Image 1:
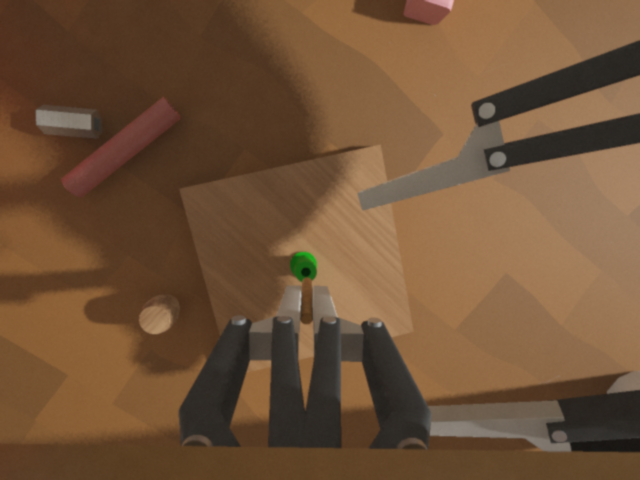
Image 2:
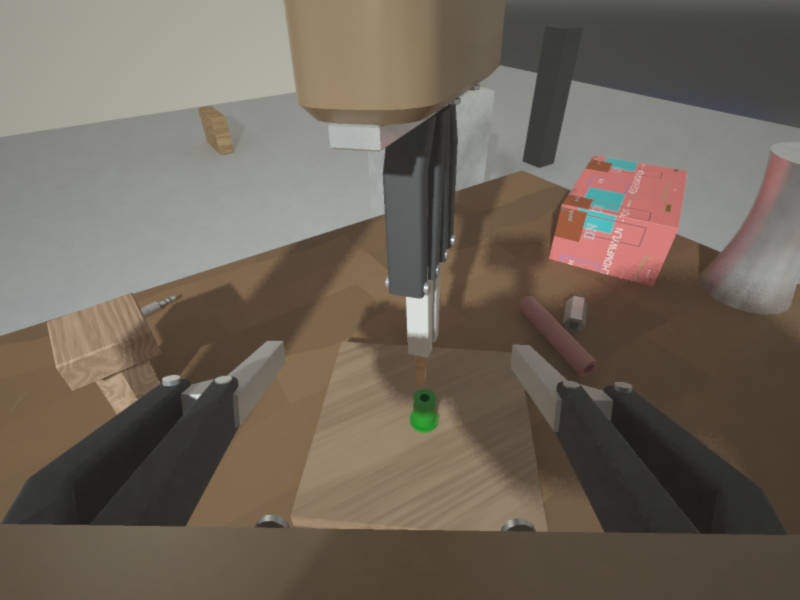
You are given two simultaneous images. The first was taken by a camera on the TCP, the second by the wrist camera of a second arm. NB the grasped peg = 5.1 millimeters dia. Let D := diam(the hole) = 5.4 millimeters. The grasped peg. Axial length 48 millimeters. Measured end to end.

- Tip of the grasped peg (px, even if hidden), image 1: x=307, y=282
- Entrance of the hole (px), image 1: x=305, y=272
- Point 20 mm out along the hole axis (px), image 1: x=309, y=281
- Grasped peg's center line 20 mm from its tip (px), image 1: x=306, y=295
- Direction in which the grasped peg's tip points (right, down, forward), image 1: [0.00, -0.22, 0.98]
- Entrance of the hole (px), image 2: x=424, y=397
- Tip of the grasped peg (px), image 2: x=420, y=381
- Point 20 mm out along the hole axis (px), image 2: x=425, y=372
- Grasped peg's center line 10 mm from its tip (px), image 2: x=420, y=367
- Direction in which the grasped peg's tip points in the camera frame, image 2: [0.02, 0.84, 0.54]
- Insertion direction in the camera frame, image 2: [0.01, 0.79, 0.62]
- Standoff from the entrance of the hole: 12 mm
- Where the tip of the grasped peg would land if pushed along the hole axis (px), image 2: x=420, y=396
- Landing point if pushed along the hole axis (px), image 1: x=305, y=276
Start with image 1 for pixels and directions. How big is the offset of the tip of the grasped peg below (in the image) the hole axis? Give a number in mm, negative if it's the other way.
3
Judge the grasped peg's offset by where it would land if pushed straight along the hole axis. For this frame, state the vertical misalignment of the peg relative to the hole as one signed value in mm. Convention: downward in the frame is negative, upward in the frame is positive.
-3 mm
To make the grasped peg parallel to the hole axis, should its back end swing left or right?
Right
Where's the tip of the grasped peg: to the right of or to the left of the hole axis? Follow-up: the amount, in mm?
0 mm
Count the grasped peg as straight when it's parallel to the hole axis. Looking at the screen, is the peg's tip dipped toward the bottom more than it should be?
No
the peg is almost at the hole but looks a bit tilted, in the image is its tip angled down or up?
its tip is angled up.
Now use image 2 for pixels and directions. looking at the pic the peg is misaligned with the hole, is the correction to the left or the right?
to the right
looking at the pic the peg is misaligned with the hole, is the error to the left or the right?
to the left
